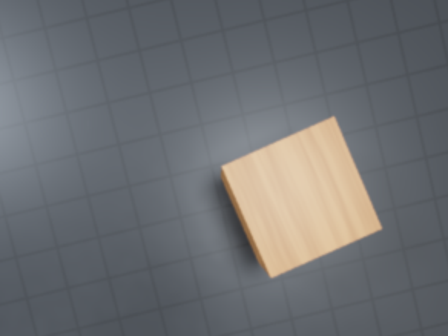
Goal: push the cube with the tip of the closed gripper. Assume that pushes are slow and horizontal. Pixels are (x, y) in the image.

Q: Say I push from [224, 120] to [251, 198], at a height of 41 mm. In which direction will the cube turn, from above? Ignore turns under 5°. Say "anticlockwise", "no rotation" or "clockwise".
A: anticlockwise
